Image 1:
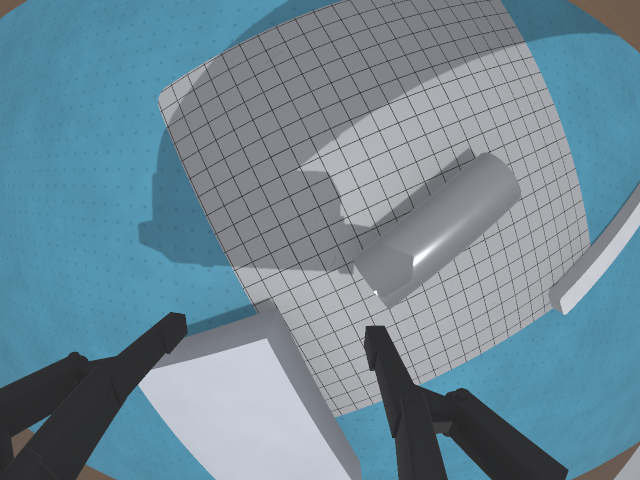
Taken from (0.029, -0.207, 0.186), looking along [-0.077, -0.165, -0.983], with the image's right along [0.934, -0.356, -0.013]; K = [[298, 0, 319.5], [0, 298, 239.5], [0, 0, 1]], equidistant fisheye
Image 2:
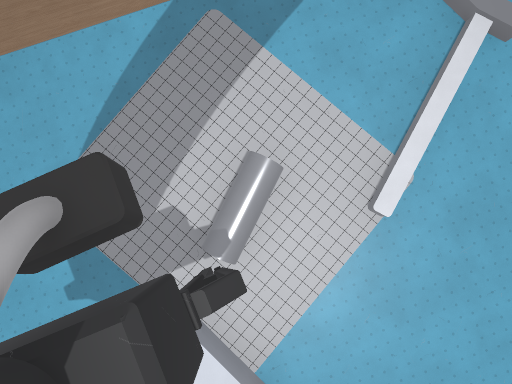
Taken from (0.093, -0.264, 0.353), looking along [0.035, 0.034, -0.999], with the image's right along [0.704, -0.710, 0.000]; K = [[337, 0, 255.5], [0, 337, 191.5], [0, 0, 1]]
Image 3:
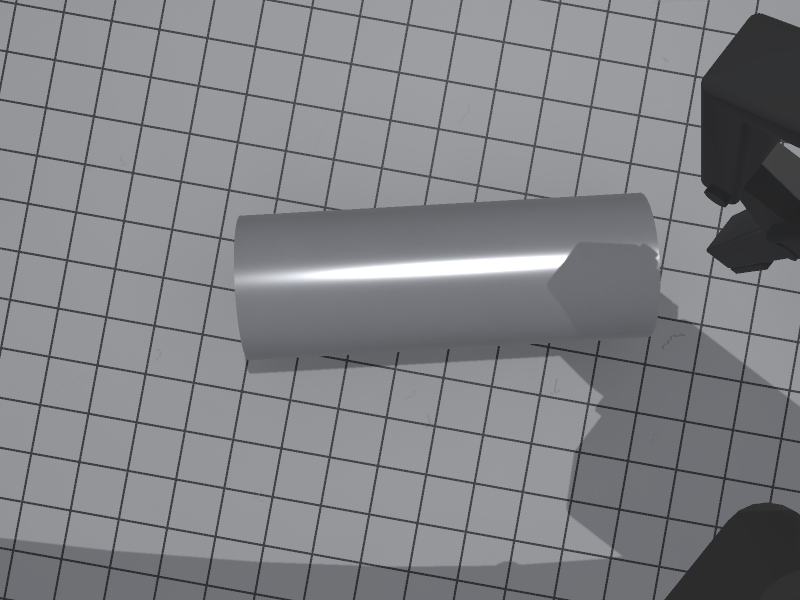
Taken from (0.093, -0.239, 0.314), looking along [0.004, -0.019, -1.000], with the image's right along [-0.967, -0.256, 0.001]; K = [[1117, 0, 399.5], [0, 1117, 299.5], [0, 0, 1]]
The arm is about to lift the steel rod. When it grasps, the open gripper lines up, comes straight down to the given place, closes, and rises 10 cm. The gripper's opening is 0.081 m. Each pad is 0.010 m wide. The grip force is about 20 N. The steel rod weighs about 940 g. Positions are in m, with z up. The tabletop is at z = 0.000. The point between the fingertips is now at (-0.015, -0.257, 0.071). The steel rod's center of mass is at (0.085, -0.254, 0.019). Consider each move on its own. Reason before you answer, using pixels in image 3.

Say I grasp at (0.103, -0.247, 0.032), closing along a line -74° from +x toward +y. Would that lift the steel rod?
Open fingertips: (366, 123) and (374, 444)
Their height above the table: 0.032 m
Way in: clear.
The fingers overlap it by 0.007 m from their tips.
They meet a corner or a slope.
That's too steep for friction to hold.
Answer: No

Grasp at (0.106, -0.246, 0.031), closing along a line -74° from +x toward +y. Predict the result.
Open fingertips: (350, 123) and (358, 444)
Their height above the table: 0.031 m
Way in: clear.
The fingers overlap it by 0.007 m from their tips.
They meet a corner or a slope.
That's too steep for friction to hold.
Answer: It slips out of the fingers as they lift.
